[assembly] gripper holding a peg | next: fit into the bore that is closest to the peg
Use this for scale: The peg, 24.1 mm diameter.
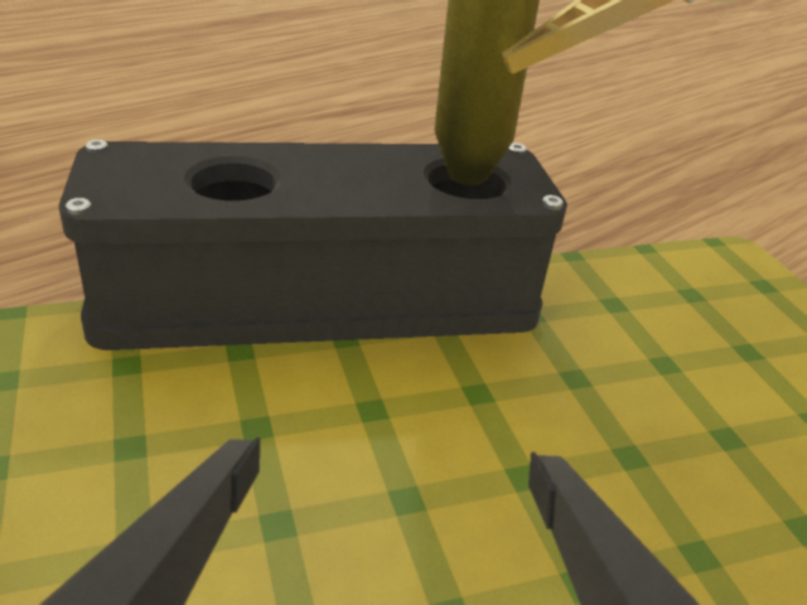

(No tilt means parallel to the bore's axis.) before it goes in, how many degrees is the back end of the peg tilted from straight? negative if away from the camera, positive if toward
+4°
